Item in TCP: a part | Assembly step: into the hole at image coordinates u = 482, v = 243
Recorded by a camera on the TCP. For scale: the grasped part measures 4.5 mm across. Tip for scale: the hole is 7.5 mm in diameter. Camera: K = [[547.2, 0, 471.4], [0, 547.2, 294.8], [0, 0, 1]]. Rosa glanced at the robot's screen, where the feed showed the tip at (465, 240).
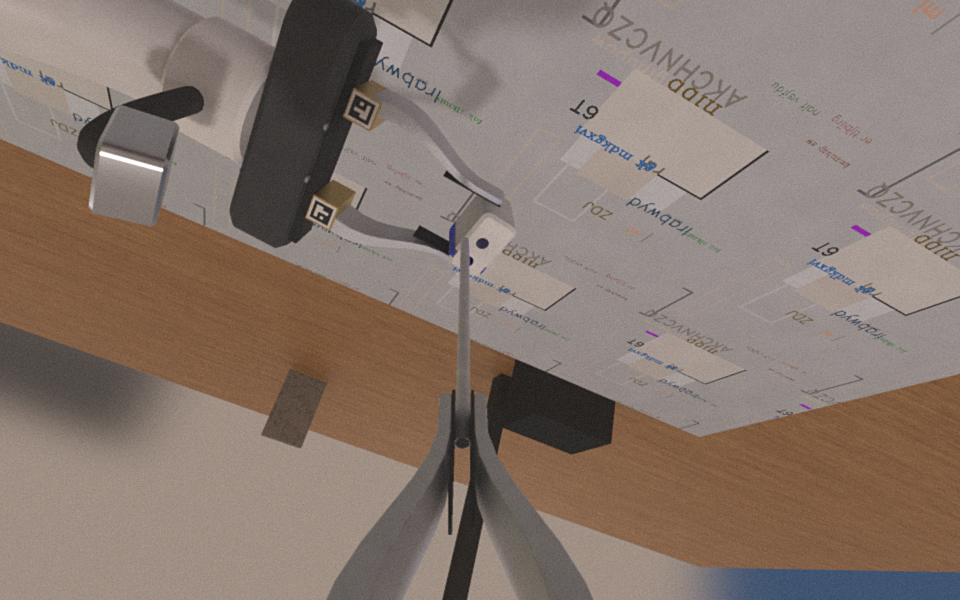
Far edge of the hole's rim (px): (482, 249)
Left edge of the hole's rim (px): (475, 243)
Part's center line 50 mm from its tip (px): (464, 280)
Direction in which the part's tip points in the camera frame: [-0.01, -0.45, 0.89]
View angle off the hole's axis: 31°
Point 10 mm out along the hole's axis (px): (483, 252)
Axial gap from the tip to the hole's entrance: 17.4 mm
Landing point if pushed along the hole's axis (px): (464, 224)
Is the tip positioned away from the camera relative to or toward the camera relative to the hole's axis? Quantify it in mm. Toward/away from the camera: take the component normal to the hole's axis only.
Toward, 12.9 mm
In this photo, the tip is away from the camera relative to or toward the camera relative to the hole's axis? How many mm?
Toward, 12.9 mm
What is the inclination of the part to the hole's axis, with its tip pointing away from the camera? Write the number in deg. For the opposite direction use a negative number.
10
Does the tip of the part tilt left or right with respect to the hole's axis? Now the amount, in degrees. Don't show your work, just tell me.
0°
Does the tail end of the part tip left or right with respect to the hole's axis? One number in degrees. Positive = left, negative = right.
0
